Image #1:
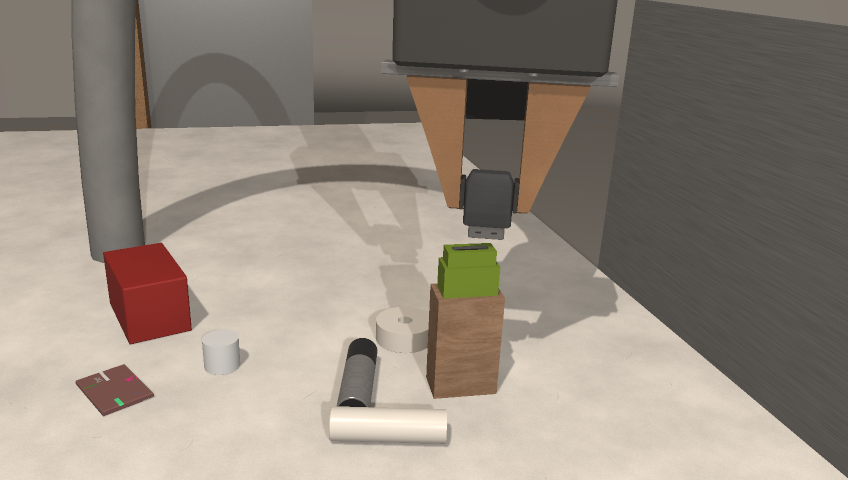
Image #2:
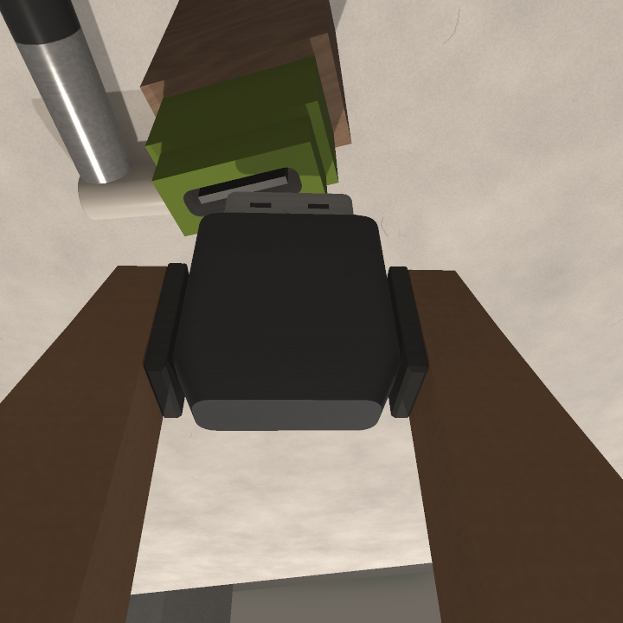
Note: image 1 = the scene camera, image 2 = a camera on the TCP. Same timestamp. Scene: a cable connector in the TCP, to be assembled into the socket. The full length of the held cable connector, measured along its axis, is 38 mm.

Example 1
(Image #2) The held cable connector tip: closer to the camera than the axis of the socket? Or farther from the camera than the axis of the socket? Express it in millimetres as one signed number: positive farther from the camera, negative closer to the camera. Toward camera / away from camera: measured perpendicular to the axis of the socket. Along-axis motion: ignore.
-3.0

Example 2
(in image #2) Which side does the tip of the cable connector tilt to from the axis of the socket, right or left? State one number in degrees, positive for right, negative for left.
0

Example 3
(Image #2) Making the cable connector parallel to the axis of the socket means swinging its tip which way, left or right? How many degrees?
0°

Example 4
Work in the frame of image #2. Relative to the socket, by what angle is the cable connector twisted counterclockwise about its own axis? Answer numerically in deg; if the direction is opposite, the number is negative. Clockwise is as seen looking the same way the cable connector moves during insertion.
-17

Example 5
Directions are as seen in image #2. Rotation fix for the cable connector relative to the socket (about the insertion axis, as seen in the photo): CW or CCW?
CCW

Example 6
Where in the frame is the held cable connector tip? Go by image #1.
[485, 237]

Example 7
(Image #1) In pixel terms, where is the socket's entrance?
[470, 247]

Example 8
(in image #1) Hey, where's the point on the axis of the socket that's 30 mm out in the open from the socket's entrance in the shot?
[473, 196]

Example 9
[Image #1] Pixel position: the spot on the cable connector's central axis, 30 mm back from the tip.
[489, 185]

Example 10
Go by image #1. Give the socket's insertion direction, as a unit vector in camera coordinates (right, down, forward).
[-0.04, 0.93, 0.37]

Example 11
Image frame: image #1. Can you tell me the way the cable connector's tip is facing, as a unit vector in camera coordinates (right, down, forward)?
[-0.04, 0.93, 0.37]

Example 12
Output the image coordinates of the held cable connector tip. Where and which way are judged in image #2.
[289, 204]

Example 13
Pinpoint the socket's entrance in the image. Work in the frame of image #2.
[242, 193]

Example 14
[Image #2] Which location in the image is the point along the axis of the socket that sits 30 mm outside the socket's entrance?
[226, 329]

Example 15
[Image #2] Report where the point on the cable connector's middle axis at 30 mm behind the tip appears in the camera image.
[288, 357]

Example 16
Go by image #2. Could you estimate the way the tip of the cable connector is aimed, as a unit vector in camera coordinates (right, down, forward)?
[-0.02, -0.76, 0.65]

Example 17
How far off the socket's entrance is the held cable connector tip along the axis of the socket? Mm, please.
6.1 mm

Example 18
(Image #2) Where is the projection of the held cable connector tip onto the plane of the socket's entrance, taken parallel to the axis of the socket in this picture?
[289, 182]

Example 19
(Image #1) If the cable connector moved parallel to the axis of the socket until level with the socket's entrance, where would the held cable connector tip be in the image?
[485, 247]
